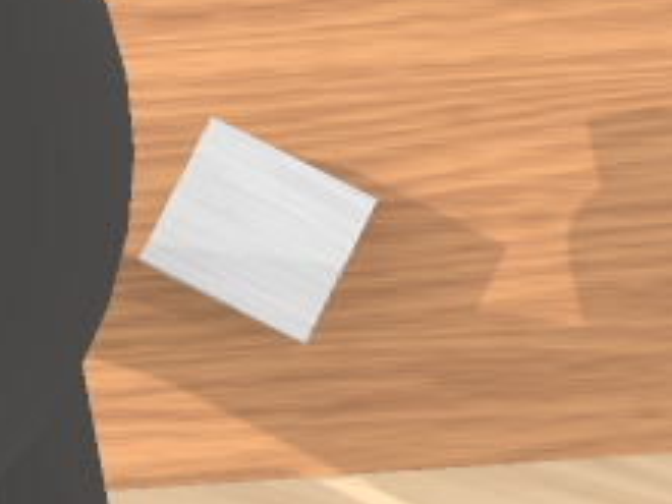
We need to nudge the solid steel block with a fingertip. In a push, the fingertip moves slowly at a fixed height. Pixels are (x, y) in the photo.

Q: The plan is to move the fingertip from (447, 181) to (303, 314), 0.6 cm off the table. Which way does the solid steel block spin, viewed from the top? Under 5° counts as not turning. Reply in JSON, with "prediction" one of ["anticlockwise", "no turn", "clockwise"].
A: {"prediction": "clockwise"}
